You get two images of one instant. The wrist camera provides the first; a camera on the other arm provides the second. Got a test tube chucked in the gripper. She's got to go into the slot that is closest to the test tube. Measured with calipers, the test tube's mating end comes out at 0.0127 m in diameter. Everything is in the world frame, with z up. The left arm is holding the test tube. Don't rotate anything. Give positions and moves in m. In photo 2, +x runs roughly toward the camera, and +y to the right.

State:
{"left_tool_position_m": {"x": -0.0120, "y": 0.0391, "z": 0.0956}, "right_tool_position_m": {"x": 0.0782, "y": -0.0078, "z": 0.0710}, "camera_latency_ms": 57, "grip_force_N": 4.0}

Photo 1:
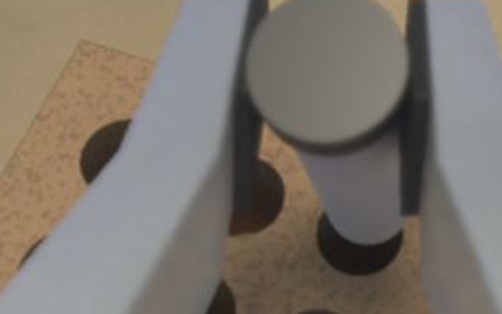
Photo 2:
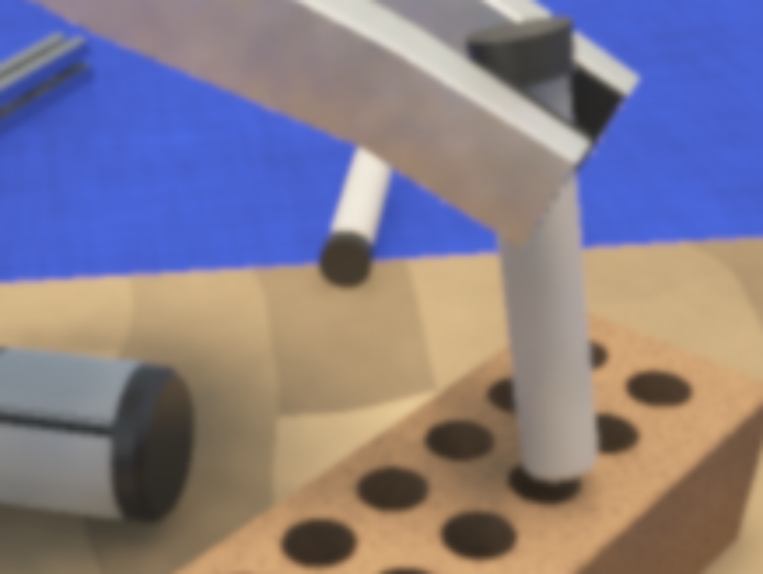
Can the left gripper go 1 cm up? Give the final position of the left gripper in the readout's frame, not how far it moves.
{"x": -0.0120, "y": 0.0391, "z": 0.1056}

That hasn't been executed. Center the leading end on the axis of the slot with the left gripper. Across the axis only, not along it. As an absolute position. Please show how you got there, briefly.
Now at {"x": -0.0120, "y": 0.0391, "z": 0.0956}
Move by {"x": -0.0020, "y": -0.0022, "z": 0.0000}
x: -0.0120 - 0.0020 = -0.0140
y: 0.0391 - 0.0022 = 0.0369
z: 0.0956 + 0.0000 = 0.0956
Answer: {"x": -0.0140, "y": 0.0369, "z": 0.0956}

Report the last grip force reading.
4.0 N
